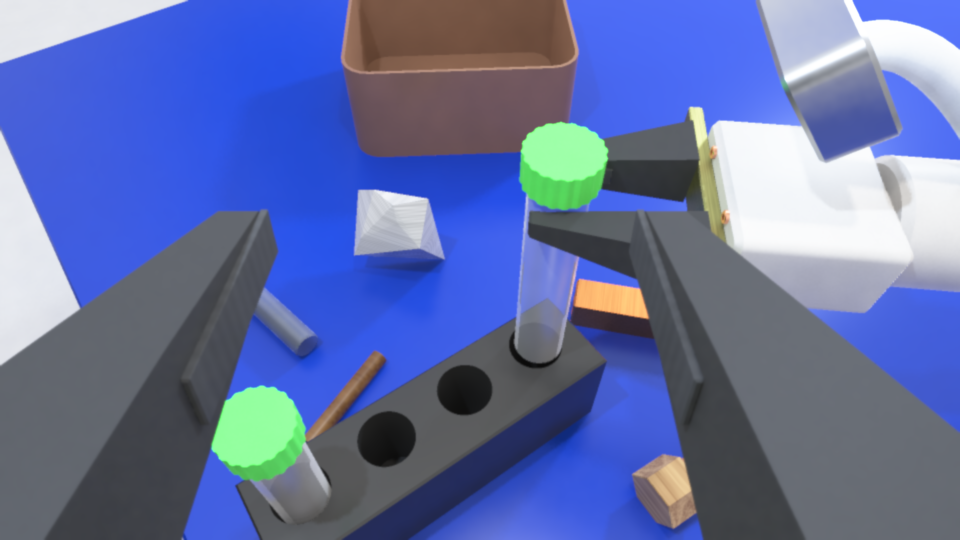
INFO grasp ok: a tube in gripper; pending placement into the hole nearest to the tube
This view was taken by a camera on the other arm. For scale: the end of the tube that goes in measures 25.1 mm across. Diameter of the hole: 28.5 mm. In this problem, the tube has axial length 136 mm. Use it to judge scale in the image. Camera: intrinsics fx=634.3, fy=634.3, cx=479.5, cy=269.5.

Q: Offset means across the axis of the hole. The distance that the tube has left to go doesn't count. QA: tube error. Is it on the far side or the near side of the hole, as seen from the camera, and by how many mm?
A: Far side, 1.3 mm
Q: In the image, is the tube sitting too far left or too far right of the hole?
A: Right
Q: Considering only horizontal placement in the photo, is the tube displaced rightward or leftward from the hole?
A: It's displaced rightward.
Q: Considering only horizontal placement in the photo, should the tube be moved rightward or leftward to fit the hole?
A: It should be moved leftward.
